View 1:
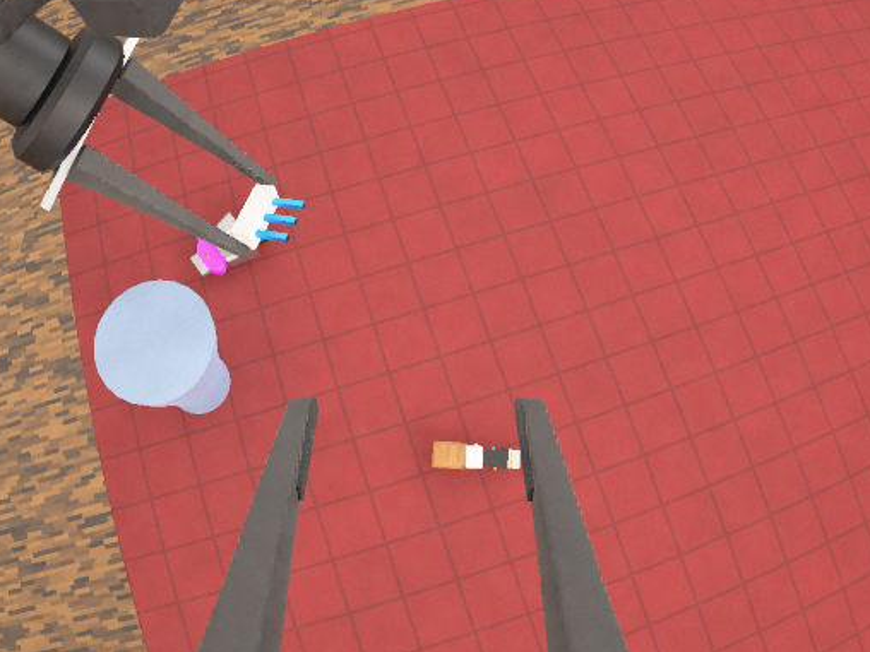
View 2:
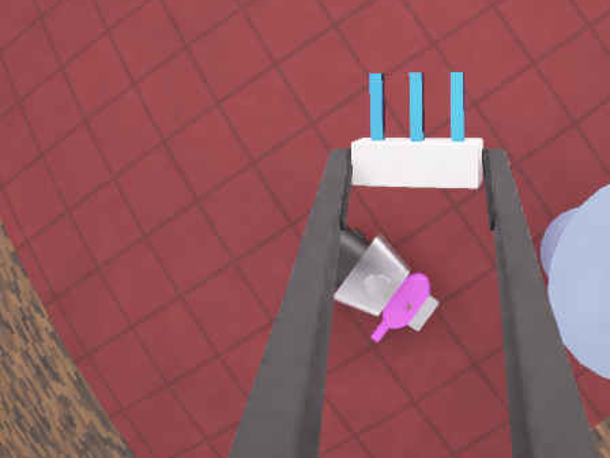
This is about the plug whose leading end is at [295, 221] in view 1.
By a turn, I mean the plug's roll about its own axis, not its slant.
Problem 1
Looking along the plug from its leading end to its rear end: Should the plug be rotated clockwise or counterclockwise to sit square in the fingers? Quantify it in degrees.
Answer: counterclockwise, 11 deg
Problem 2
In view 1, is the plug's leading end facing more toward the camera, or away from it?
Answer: toward
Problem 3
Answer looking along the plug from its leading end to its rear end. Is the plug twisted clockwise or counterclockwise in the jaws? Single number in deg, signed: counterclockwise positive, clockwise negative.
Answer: -11
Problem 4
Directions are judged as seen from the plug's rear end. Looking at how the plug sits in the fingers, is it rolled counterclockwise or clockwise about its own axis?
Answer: counterclockwise
